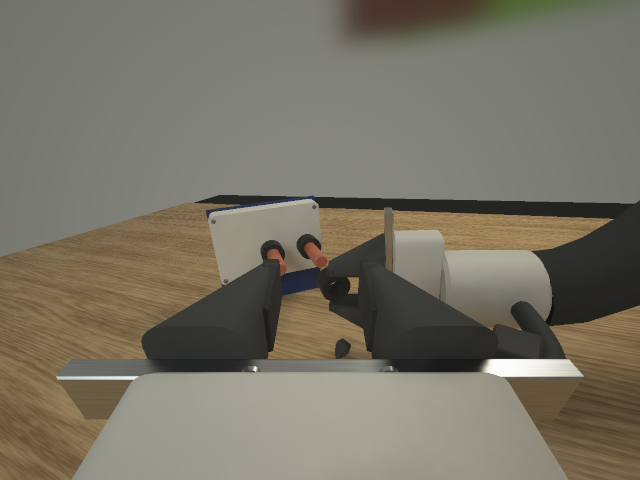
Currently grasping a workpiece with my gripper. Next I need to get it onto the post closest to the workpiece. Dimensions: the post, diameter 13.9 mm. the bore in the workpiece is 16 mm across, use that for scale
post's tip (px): (321, 261)
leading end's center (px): (329, 277)
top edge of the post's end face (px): (321, 256)
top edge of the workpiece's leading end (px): (330, 265)
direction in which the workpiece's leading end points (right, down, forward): [-0.31, -0.44, 0.84]
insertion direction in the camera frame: [-0.30, -0.31, 0.90]
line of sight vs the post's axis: 29°
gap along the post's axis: 37 mm
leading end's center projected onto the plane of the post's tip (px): (317, 262)
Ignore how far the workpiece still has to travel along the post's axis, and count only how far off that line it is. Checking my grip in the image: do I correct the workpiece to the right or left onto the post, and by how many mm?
Right, 4 mm
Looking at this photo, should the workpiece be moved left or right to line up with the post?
It should be moved right.
